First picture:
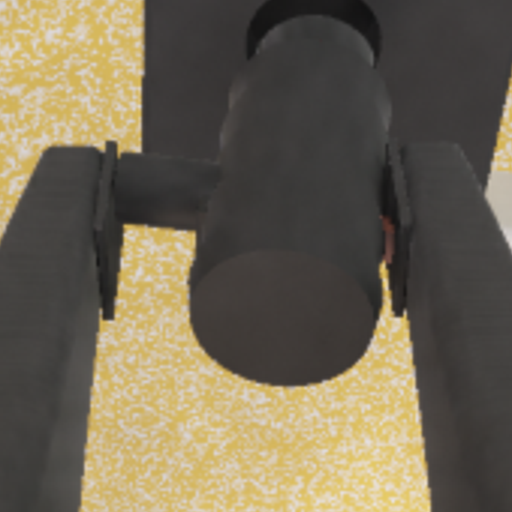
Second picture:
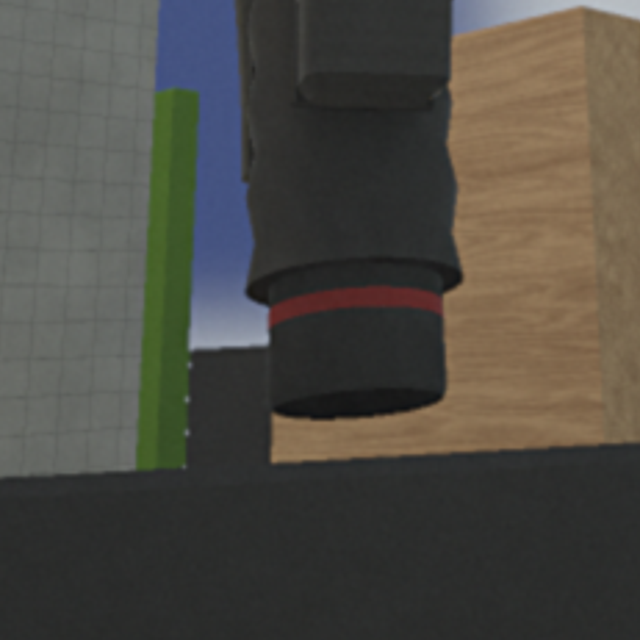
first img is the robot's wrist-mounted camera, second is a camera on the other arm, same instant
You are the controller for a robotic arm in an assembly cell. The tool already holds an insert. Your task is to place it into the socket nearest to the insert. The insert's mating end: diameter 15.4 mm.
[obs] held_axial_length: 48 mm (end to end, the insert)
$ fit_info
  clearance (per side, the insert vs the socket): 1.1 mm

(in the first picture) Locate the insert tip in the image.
(315, 66)
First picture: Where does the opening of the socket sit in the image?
(313, 44)
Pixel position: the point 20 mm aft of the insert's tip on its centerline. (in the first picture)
(303, 157)
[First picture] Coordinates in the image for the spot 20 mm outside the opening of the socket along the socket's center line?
(320, 131)
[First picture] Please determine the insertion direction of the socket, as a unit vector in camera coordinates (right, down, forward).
[-0.01, -0.61, 0.79]
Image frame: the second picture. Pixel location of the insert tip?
(358, 405)
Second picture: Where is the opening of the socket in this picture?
(364, 463)
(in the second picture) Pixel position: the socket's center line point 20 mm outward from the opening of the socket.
(362, 224)
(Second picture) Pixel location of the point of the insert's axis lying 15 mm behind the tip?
(354, 232)
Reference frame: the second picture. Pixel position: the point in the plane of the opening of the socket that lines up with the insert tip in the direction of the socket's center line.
(359, 464)
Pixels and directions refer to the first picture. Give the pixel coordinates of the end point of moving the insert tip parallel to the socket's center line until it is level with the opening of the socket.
(313, 47)
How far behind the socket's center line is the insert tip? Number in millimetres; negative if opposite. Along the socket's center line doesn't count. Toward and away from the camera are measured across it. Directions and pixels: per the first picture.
0
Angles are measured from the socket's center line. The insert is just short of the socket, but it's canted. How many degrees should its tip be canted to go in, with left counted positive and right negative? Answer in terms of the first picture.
+6°
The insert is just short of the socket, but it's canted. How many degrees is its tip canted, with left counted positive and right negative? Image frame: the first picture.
-6°
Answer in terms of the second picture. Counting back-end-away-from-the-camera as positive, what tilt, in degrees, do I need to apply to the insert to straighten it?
-6 degrees
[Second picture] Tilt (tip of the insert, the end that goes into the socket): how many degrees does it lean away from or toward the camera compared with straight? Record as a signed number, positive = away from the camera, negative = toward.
-6°
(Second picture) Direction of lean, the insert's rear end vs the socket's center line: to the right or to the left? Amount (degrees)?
1° left
